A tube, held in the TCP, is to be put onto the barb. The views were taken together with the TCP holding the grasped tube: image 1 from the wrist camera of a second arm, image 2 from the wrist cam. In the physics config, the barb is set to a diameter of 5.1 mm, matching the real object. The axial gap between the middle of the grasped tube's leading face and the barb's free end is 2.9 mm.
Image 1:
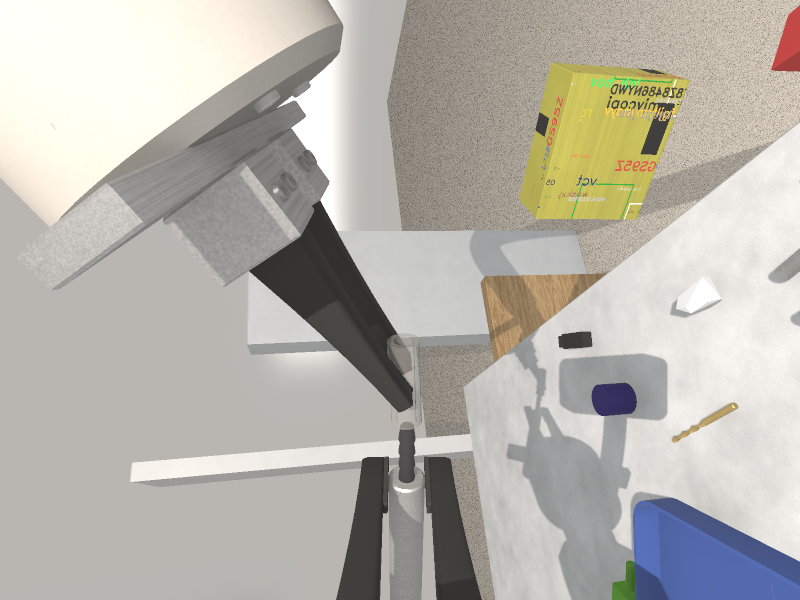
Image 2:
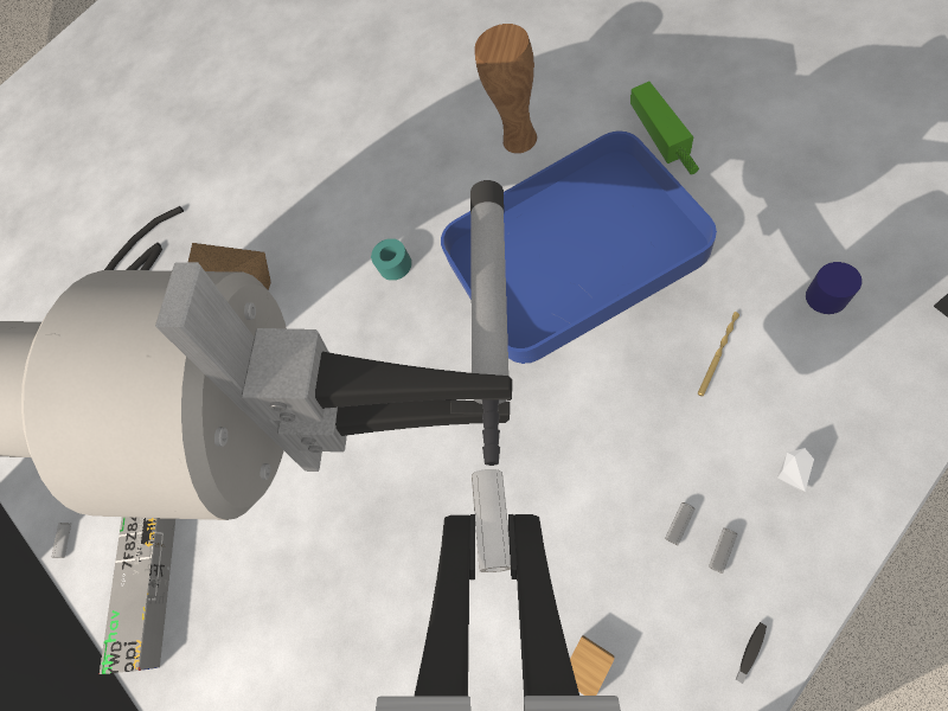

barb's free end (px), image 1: [407, 426]
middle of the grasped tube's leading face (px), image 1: [406, 421]
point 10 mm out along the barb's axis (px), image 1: [407, 397]
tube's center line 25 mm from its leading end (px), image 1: [403, 341]
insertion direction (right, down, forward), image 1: [0.00, 0.90, 0.44]
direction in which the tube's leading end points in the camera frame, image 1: [0.04, 0.93, 0.37]
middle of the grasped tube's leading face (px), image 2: [486, 473]
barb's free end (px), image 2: [491, 463]
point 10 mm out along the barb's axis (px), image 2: [492, 499]
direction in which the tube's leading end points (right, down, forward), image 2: [-0.08, -0.88, 0.47]
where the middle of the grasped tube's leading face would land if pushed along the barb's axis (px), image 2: [486, 463]
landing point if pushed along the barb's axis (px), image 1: [406, 429]
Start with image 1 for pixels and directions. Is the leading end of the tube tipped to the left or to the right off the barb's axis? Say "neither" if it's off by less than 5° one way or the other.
neither
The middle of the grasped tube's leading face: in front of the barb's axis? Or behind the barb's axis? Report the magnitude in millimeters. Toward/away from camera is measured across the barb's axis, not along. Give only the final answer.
in front, 1 mm
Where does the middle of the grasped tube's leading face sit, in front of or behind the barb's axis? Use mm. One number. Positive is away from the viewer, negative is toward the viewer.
-1
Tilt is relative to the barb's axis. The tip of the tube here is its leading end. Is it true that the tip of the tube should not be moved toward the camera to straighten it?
Yes
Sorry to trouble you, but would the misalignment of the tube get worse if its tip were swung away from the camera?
No
